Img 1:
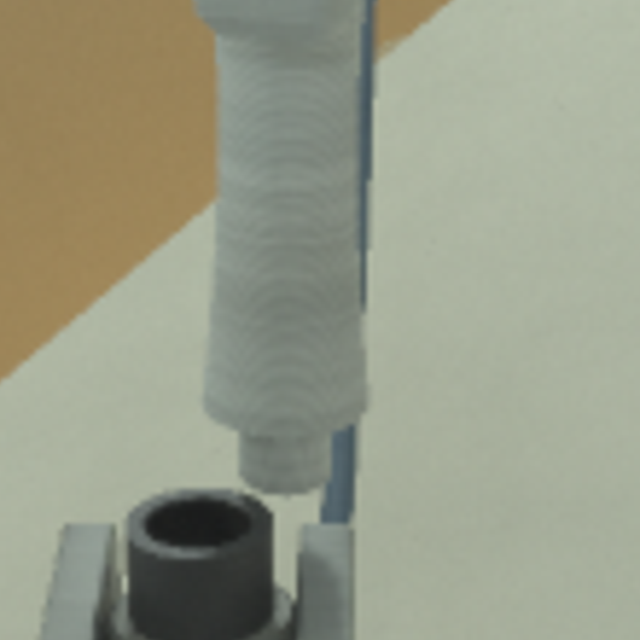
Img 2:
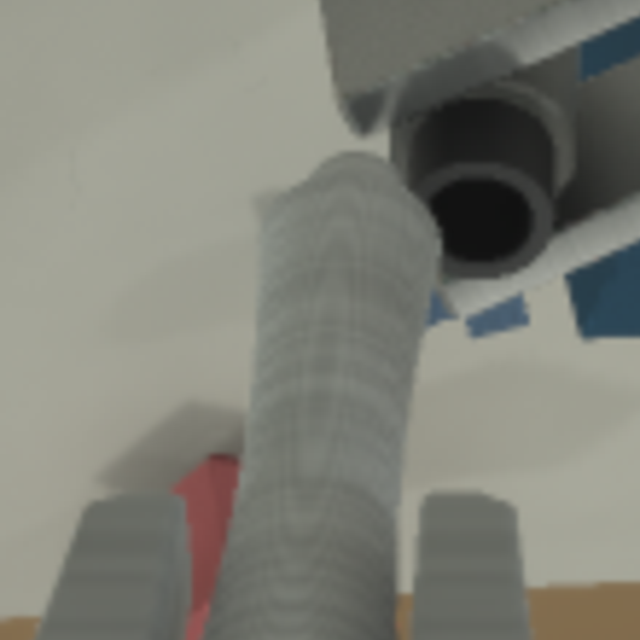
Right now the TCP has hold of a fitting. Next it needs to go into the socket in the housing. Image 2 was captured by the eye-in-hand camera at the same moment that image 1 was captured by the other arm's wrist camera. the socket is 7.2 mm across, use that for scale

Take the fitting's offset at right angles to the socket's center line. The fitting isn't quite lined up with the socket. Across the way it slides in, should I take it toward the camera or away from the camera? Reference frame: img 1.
toward
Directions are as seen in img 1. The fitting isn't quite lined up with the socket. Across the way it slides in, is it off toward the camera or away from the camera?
away
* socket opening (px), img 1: (198, 521)
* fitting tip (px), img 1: (285, 475)
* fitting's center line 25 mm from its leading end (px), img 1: (287, 136)
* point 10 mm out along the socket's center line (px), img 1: (193, 385)
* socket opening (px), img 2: (478, 221)
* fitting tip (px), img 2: (357, 189)
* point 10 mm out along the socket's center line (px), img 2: (472, 326)
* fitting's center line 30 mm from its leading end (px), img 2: (314, 528)
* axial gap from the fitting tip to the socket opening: 0.2 mm
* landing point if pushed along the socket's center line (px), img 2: (357, 187)
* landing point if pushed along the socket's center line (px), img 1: (285, 478)
